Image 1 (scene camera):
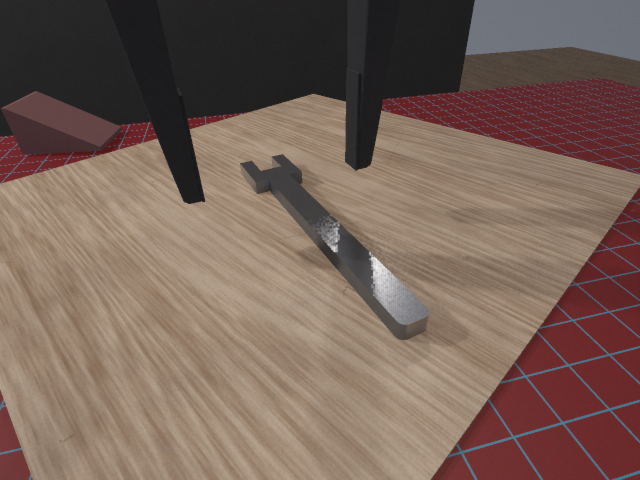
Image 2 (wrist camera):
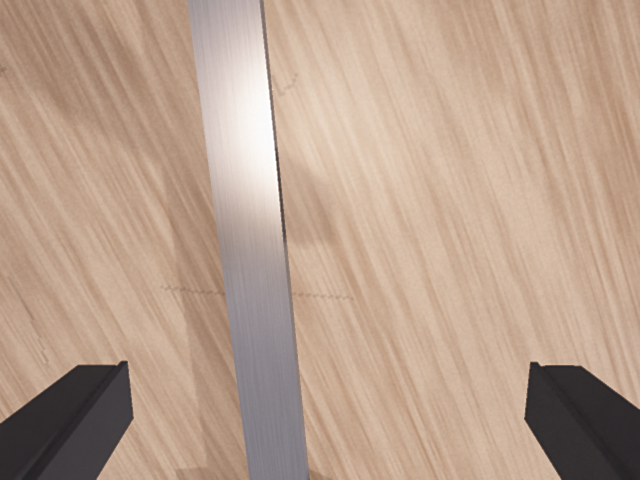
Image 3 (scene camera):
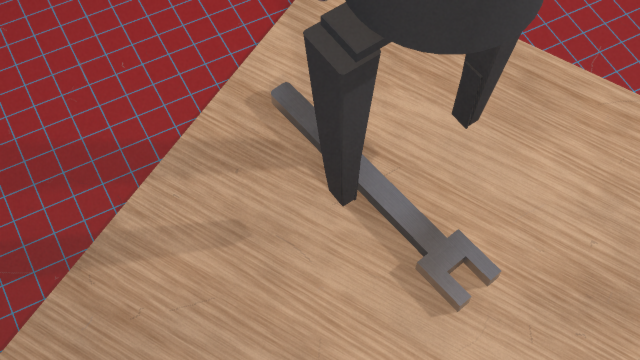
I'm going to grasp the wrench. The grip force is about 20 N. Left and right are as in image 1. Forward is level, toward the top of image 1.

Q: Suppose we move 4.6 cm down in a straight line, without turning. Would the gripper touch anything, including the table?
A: Yes.
